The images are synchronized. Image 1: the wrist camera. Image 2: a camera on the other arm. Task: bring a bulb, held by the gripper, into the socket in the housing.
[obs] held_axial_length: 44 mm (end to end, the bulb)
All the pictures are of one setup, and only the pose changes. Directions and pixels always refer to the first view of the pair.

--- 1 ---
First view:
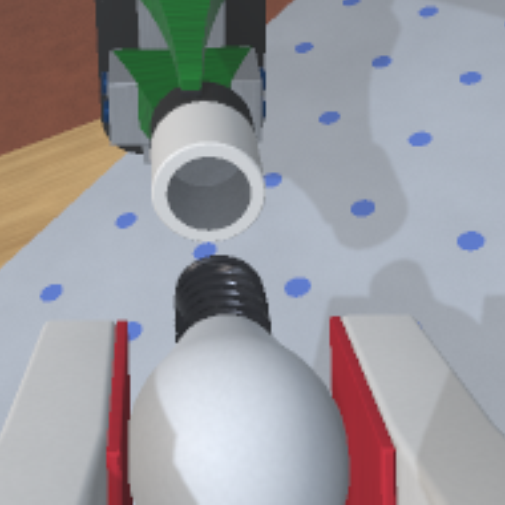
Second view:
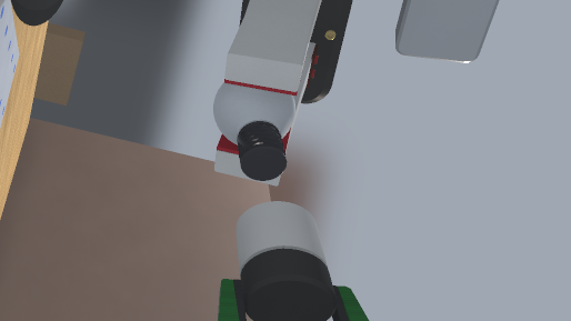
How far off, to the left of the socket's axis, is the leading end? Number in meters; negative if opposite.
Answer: 0.0000
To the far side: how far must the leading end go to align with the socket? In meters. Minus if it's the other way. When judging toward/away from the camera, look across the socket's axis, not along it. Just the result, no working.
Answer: 0.0000
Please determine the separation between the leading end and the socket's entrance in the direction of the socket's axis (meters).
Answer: 0.0261 m

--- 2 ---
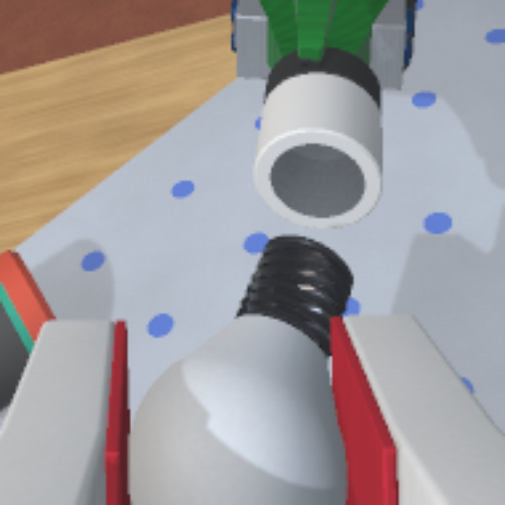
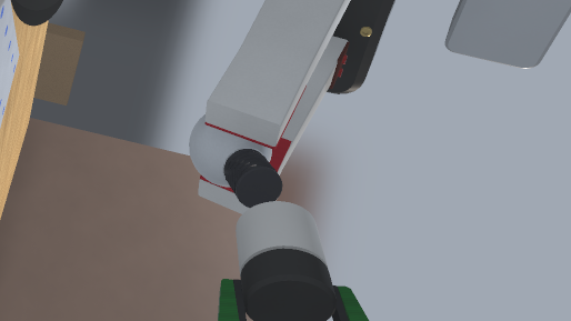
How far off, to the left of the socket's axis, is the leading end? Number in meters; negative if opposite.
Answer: +0.0004
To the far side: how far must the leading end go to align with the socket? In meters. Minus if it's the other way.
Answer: -0.0022
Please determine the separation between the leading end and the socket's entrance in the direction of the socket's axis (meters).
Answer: 0.0155 m

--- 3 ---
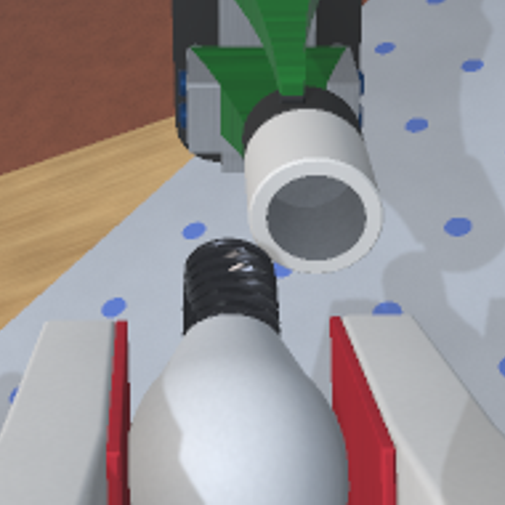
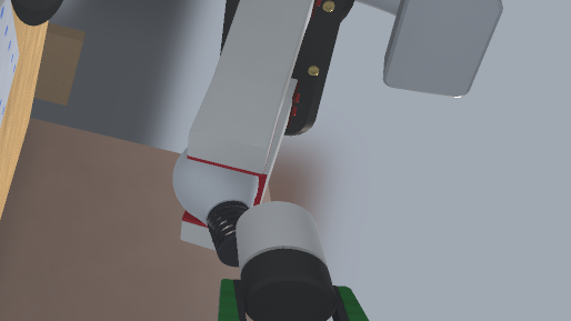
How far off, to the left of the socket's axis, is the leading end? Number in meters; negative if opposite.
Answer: +0.0137
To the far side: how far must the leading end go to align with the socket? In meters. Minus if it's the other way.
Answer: -0.0055
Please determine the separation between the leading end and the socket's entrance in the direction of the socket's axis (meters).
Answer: 0.0029 m

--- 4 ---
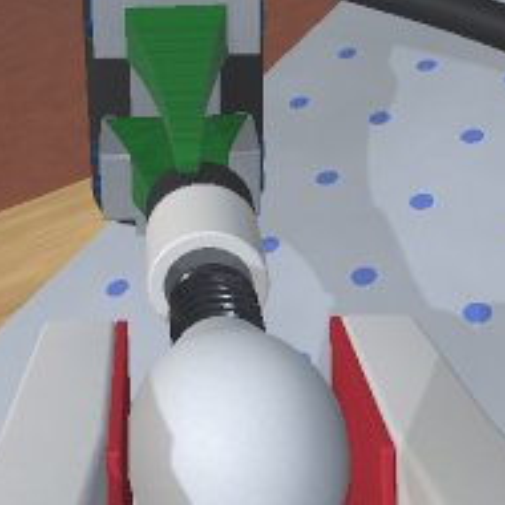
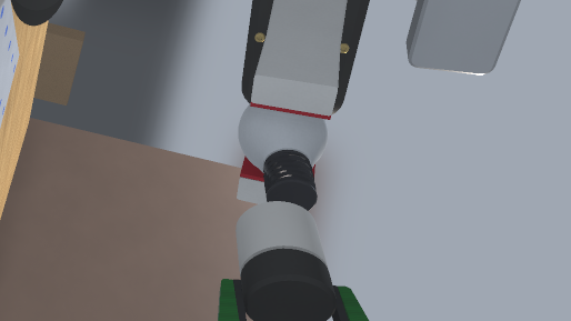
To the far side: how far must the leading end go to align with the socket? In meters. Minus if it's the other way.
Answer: +0.0060
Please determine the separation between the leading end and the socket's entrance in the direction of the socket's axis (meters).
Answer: 0.0120 m

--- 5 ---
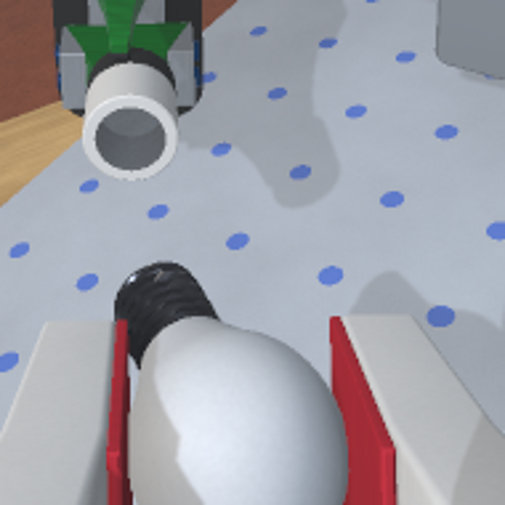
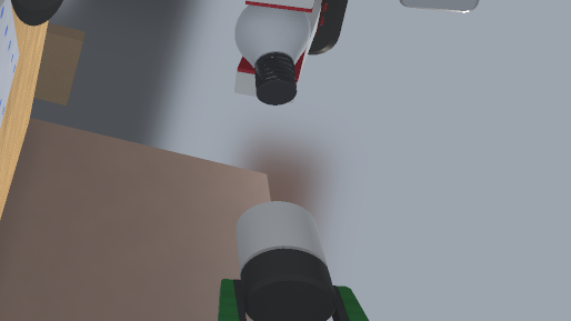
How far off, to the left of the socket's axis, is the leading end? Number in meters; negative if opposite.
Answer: -0.0044
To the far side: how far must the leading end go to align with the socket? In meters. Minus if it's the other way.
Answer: +0.0076
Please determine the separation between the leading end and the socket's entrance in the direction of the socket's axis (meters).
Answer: 0.0599 m
